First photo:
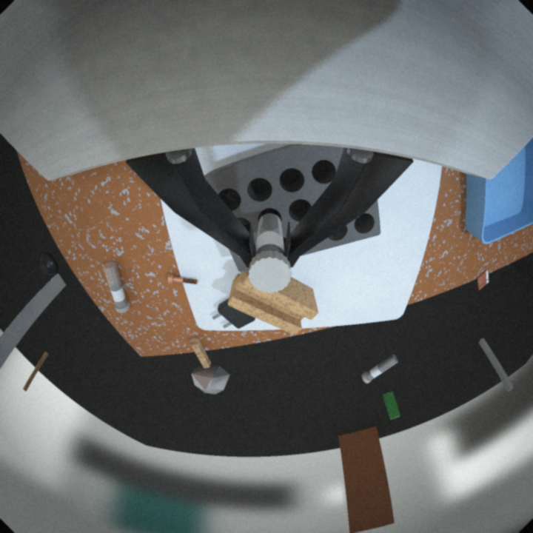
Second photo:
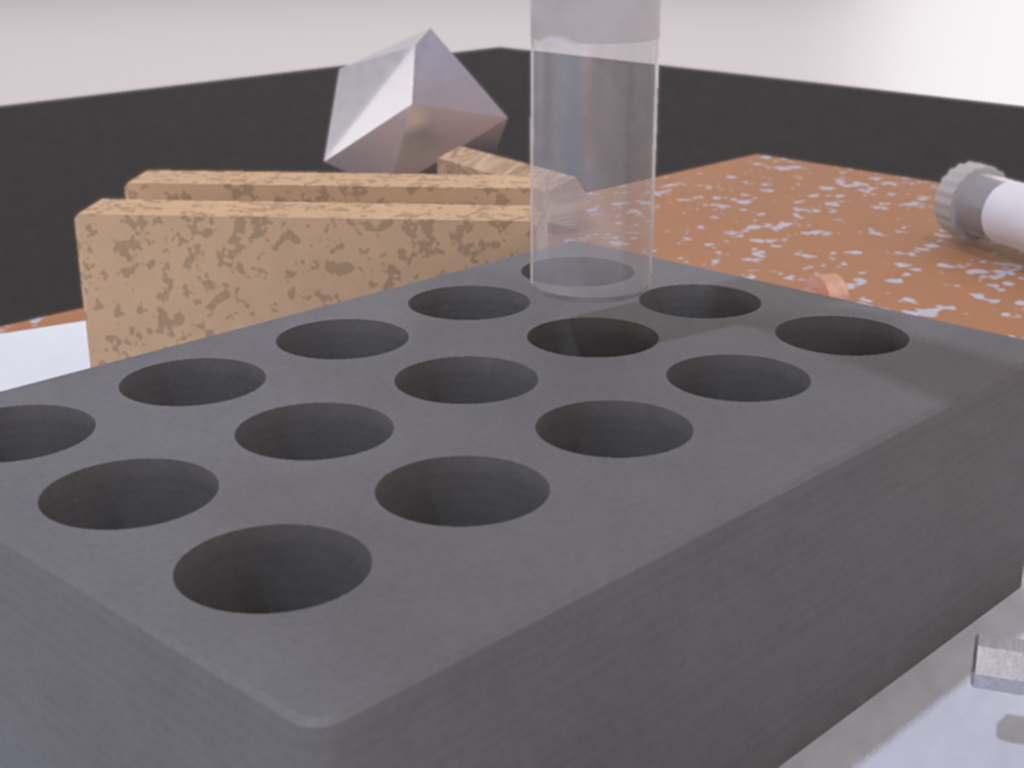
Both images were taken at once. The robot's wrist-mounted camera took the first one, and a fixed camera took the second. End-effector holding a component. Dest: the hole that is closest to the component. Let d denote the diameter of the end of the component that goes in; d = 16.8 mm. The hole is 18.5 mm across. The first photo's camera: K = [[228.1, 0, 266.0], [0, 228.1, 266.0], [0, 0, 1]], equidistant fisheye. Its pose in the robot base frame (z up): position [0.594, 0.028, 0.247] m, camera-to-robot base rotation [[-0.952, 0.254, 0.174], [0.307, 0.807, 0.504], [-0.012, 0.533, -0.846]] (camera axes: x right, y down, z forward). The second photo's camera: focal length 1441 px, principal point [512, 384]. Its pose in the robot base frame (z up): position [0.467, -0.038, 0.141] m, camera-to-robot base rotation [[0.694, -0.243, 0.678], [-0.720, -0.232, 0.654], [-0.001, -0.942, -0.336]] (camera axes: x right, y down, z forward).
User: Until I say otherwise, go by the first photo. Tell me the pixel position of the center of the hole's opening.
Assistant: [269, 219]
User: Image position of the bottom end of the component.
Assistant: [269, 223]
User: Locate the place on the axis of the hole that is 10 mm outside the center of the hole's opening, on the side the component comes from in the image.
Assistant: [269, 224]
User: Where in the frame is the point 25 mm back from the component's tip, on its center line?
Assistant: [269, 237]
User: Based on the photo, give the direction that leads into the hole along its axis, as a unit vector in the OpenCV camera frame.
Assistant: [0.01, -0.53, 0.85]
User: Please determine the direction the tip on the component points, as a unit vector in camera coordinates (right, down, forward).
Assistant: [0.01, -0.53, 0.85]
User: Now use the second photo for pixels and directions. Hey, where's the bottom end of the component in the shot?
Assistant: [590, 287]
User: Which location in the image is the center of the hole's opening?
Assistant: [592, 336]
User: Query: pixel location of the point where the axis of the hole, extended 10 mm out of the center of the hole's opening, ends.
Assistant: [594, 267]
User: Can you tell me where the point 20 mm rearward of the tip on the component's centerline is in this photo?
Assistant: [593, 143]
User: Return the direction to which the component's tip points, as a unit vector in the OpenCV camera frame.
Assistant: [0.00, 0.94, 0.34]
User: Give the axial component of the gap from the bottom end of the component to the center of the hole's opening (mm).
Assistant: 6.9
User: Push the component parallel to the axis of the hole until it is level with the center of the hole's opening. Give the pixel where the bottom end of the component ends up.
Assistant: [589, 334]
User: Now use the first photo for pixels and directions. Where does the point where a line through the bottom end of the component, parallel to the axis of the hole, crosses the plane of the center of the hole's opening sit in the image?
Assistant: [269, 220]
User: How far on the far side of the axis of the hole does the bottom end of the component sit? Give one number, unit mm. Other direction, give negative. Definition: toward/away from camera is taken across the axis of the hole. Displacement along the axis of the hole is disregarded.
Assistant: +0.9
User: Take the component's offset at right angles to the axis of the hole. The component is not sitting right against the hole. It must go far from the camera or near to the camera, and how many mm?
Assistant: Near to the camera, by 0.9 mm.
